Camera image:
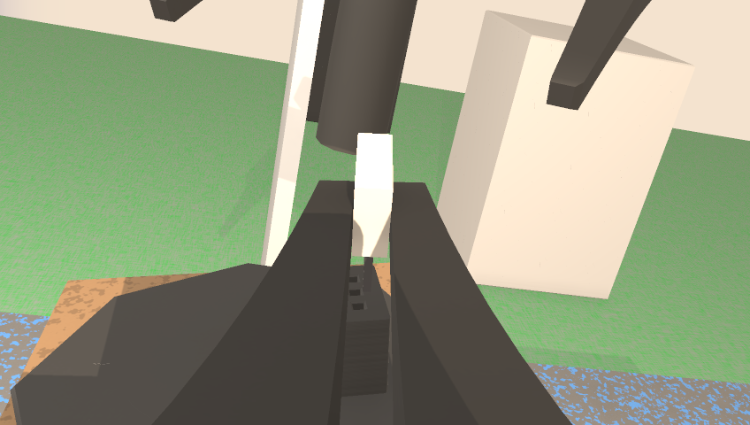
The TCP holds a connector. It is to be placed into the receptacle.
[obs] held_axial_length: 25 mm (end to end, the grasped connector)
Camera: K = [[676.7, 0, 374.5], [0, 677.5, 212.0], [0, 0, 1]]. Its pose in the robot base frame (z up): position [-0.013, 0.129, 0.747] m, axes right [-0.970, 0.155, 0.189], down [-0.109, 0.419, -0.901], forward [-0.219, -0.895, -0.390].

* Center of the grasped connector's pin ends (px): (367, 269)
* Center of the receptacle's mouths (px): (355, 291)

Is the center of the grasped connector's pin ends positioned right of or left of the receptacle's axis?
Right
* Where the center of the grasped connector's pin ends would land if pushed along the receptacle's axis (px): (366, 303)

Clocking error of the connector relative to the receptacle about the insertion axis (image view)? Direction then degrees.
CW 9 deg

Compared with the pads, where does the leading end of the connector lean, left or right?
Left

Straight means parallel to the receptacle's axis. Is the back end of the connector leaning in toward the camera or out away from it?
toward

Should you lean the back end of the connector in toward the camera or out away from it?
away

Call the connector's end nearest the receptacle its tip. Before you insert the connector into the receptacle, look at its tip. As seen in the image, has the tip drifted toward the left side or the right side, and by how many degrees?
The left side, 2 degrees

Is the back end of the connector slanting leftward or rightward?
It slants rightward.

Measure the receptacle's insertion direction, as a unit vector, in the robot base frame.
[-0.17, 0.00, -0.99]

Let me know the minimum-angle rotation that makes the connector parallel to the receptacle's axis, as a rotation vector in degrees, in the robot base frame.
[13, 0, -2]

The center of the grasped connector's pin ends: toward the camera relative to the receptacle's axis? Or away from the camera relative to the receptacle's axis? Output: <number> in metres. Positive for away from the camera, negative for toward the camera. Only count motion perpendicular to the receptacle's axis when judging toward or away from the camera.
-0.0044

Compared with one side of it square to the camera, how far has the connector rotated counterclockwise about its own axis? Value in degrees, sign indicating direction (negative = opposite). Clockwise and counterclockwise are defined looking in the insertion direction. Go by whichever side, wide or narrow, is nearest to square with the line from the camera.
1
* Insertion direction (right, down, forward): [-0.02, 0.91, 0.42]
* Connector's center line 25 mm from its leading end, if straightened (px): (370, 144)

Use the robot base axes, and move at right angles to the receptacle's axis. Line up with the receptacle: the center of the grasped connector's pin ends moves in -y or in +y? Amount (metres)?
-y, 0.0046 m

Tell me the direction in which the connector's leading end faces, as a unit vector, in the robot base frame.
[-0.17, -0.23, -0.96]
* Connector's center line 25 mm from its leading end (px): (374, 159)
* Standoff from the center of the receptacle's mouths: 0.0075 m

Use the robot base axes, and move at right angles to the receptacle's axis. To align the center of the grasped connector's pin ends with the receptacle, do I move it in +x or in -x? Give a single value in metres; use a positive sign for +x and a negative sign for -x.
0.0016
